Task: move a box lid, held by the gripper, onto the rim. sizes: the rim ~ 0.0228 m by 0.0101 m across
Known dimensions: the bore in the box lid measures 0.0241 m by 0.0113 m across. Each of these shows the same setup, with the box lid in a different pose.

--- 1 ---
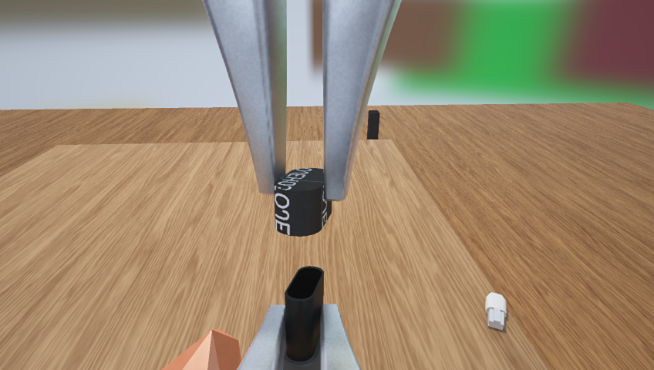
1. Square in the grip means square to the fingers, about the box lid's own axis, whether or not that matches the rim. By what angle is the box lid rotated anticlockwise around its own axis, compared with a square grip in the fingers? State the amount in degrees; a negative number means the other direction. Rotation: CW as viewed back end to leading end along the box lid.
0.0

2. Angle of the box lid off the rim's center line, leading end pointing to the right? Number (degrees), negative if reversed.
0.0

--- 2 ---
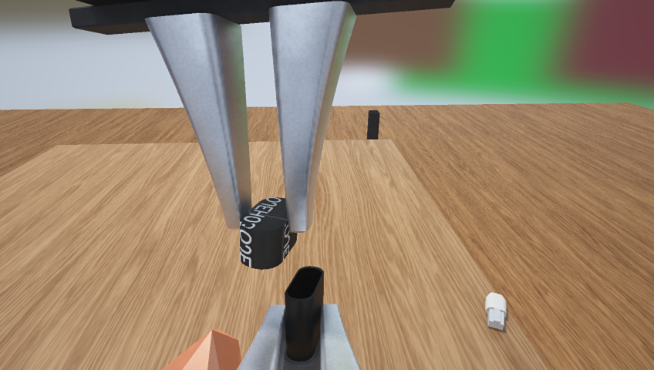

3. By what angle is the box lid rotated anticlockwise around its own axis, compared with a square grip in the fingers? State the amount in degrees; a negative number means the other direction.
-3.5

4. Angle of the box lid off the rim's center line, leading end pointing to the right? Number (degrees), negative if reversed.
-3.9

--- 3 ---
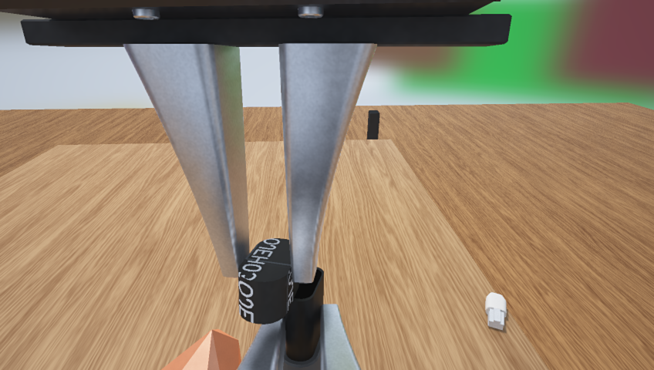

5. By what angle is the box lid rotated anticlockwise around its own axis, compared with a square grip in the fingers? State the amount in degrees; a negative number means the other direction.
-2.9

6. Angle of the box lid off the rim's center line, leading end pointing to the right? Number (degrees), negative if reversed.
-2.3

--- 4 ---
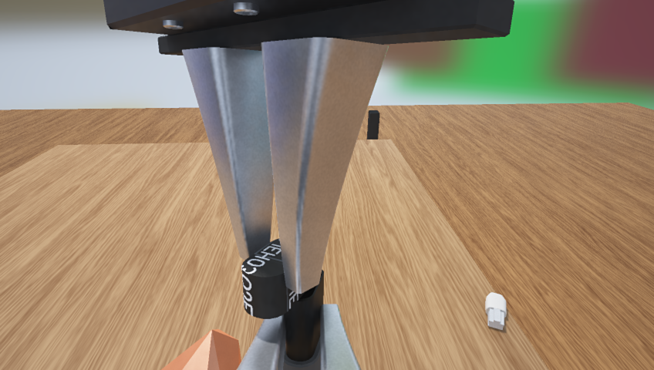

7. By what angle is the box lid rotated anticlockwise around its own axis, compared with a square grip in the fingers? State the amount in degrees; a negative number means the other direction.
19.7

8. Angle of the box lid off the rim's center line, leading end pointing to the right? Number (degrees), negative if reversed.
-0.3

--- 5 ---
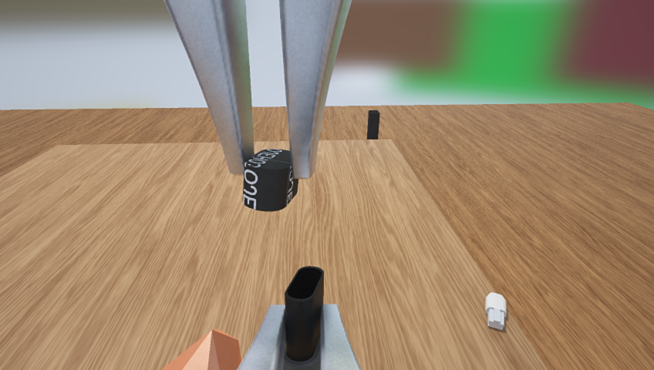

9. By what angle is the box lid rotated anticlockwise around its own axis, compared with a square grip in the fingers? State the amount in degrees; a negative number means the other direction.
0.0

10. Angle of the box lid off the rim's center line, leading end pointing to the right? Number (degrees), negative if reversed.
-5.9

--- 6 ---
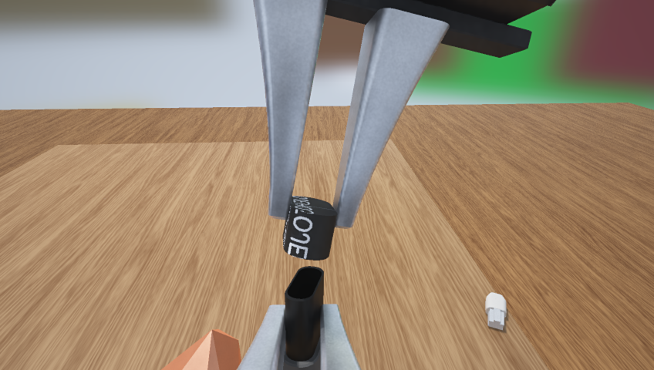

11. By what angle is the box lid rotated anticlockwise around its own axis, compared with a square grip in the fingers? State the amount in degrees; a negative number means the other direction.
0.0

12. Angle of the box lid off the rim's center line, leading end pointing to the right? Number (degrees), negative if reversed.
-10.3

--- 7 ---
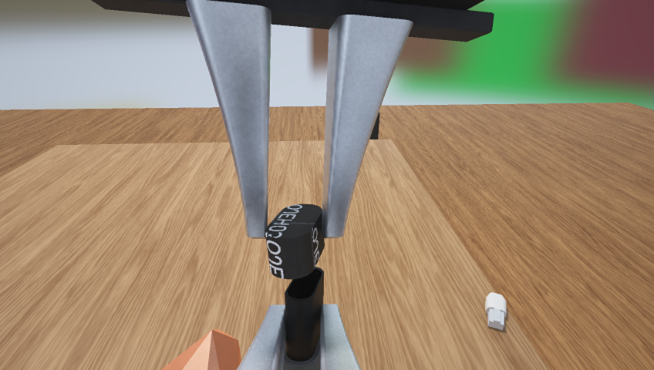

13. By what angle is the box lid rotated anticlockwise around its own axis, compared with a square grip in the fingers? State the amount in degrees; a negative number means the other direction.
-20.9

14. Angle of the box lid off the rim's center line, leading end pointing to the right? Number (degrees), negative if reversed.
4.2

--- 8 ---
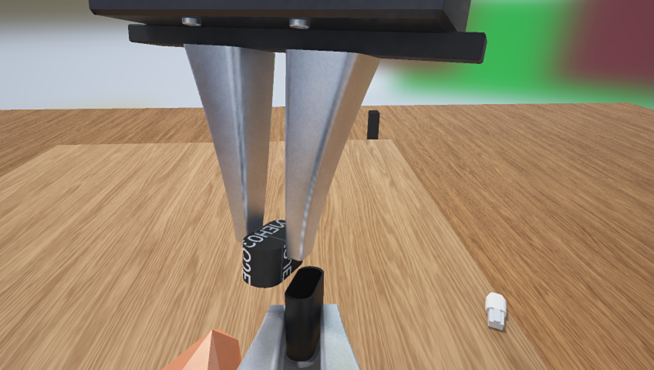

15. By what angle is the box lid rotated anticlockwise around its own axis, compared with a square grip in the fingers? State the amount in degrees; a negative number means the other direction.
0.0

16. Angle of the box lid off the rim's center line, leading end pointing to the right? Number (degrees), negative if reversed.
-3.4
